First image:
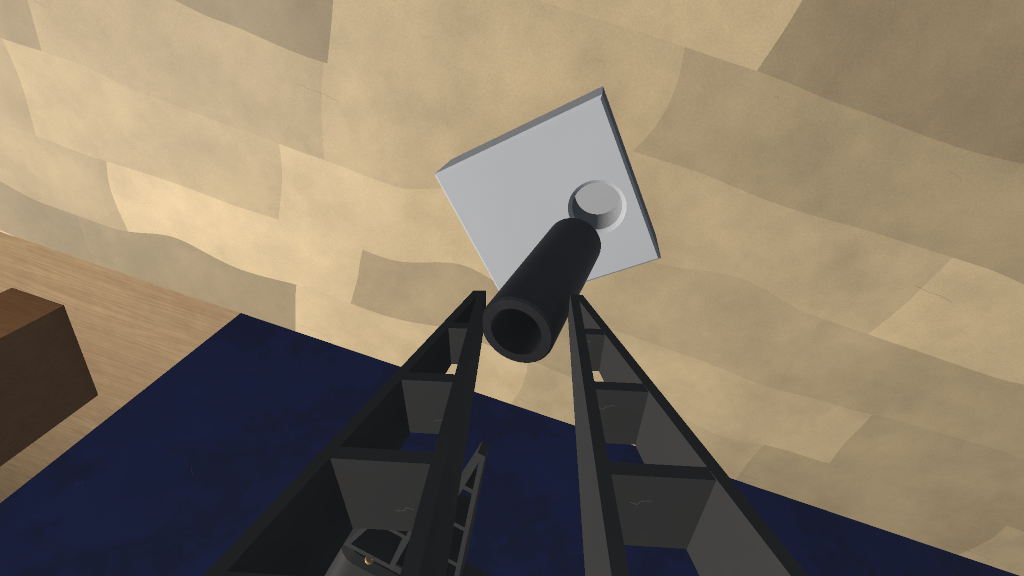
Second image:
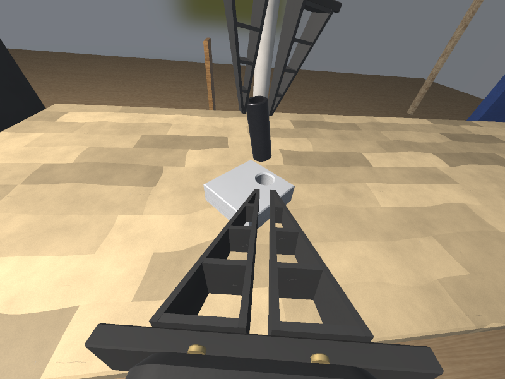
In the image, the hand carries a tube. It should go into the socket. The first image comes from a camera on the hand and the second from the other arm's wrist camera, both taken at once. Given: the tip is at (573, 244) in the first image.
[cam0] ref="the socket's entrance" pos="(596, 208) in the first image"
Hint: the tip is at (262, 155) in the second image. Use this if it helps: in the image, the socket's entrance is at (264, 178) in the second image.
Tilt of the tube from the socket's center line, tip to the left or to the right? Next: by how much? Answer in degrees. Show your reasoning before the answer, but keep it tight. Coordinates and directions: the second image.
Tip at (262, 155)
50 mm back along its center line: (258, 116)
If it were straight, that would be at (266, 115)
The difference has a component of 8.3 px to the left
At about 0.94 px/mm, that's 8.3 / 0.94 = 8.8 mm
Its tail end leans asin(8.8 / 50) = 10° that way, so its tip points to the right
=> 10° right
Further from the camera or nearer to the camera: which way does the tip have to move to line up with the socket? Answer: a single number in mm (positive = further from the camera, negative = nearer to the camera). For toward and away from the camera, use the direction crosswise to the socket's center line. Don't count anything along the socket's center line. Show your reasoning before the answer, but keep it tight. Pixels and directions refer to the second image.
The second image: tip at (262, 155), socket at (264, 178)
The first image: tip at (573, 244), socket at (596, 208)
Let g be the gap along the axis, d the offset away from the second image's camera, and s the offset to the right in the second image
s ≈ -7.0 mm
In the second image it looks 27.4 mm out along the axis: 0.78 g + 0.63 d + 0.01 s = 27.4
In the first image it looks 15.0 mm out along the axis: 0.35 g - 0.82 d + 0.45 s = 15.0
Solving: g = 39.5 mm, d = -5.3 mm
=> 5.3
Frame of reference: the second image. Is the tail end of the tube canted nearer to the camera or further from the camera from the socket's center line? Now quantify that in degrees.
4° nearer
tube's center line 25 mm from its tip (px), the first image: (556, 270)
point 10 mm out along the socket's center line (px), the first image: (596, 215)
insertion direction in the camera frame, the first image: [0.18, -0.51, 0.84]
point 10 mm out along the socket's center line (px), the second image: (265, 172)
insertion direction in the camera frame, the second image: [-0.08, 0.74, 0.67]
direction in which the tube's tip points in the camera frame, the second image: [0.10, 0.71, 0.70]
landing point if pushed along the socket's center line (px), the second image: (259, 180)
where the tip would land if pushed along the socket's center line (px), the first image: (578, 210)
